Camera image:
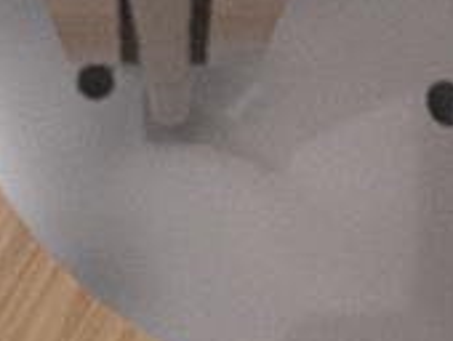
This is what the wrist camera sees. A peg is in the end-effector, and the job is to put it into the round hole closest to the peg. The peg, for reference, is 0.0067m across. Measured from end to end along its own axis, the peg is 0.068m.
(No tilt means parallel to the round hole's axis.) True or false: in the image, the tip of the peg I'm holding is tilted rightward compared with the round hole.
True
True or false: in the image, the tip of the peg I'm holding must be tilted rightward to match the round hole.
False
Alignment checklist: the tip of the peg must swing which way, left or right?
left
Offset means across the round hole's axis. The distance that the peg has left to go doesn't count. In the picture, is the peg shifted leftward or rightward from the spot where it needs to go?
It's shifted rightward.
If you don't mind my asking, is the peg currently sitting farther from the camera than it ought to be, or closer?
closer
